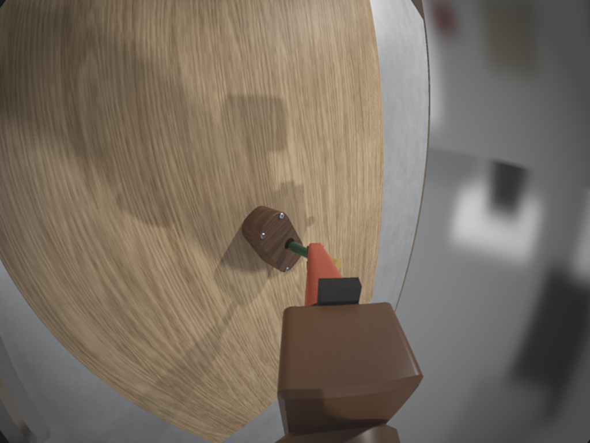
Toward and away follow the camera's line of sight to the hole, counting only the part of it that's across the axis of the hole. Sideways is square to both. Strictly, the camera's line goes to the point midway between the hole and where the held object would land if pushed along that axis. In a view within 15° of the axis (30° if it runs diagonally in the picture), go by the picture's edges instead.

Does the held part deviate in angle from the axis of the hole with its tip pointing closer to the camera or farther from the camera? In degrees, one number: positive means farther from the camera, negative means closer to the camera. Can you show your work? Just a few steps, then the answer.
If it were straight, the held part would be seen about 50° from end-on
It's seen about 50° from end-on
Its back end leans 50 - 50 = 0°
Answer: 0
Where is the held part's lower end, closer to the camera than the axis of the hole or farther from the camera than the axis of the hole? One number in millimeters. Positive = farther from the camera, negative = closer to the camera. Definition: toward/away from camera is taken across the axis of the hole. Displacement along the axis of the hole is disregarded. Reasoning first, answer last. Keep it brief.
Tip at x=290, y=245, hole at x=289, y=244
Gap along the axis ≈ 2.1 mm
Pushed straight in, it lands at x=288, y=244
Its miss has a component of 1.1 px closer to the camera
Scale that way ≈ 0.76 px/mm
Offset = 1.1 / 0.76 = 1.4 mm
Answer: -1.4
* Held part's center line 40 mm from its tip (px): x=328, y=262
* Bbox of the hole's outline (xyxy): [284, 237, 294, 251]
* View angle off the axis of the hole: 50°
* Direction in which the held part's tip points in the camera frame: [-0.72, -0.25, 0.64]
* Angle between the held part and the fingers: 46°
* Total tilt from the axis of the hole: 0°
